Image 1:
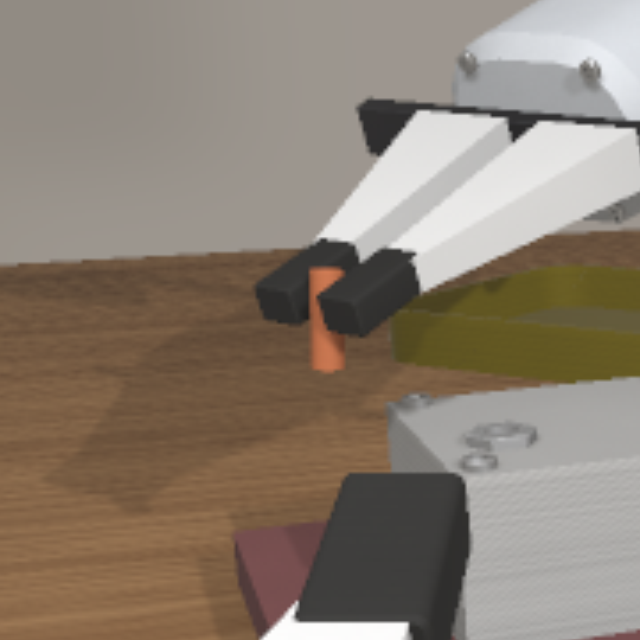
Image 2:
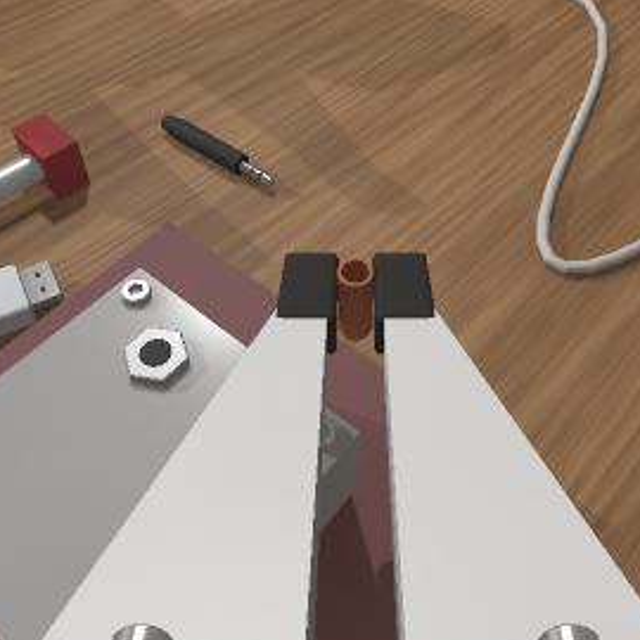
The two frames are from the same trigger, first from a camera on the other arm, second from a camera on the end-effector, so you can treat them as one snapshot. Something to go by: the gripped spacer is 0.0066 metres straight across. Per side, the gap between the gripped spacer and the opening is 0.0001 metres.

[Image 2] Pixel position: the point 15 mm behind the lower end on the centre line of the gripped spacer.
(355, 285)

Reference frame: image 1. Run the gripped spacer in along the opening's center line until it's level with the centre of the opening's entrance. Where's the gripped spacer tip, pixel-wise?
(331, 409)

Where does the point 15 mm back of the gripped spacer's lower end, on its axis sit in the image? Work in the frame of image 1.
(327, 293)

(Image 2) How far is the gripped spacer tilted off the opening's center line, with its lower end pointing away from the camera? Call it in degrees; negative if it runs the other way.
2

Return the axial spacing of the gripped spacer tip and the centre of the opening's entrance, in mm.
8.7 mm

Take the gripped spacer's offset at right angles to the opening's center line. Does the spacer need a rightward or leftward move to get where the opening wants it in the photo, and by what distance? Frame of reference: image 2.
Leftward, 40.9 mm

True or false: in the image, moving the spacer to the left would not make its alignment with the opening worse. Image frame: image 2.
True

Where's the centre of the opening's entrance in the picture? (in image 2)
(155, 352)

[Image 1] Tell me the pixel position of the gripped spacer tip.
(327, 367)

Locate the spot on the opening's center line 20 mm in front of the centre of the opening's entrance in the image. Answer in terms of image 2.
(137, 296)

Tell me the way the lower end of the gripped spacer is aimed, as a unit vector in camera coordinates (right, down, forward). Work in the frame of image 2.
[0.00, 0.59, 0.81]

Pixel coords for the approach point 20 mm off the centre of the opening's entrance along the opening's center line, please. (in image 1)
(495, 326)

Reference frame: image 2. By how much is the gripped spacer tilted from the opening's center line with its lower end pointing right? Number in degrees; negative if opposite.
4

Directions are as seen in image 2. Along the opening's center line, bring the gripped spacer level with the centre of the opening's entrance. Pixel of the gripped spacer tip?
(353, 349)

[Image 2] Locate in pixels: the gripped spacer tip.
(355, 326)

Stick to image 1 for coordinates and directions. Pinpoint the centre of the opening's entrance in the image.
(501, 430)
